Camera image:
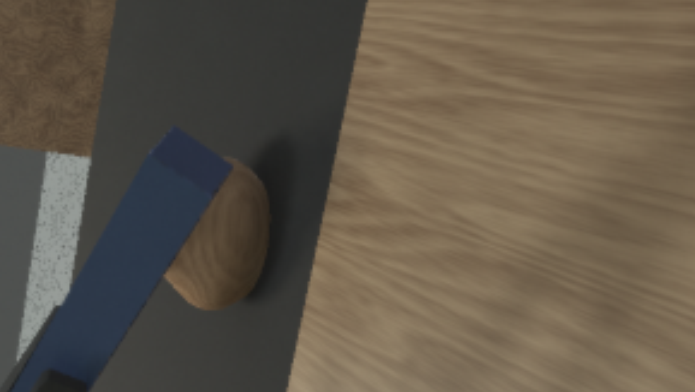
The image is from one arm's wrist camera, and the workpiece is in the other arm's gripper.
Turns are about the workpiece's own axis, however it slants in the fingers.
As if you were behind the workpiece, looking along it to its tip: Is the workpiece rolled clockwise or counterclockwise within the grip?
counterclockwise

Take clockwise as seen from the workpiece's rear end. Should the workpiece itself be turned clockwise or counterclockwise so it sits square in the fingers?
clockwise

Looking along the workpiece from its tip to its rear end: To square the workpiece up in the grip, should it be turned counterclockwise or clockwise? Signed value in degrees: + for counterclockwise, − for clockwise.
19

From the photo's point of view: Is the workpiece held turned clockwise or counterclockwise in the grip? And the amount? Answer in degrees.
clockwise, 19 degrees
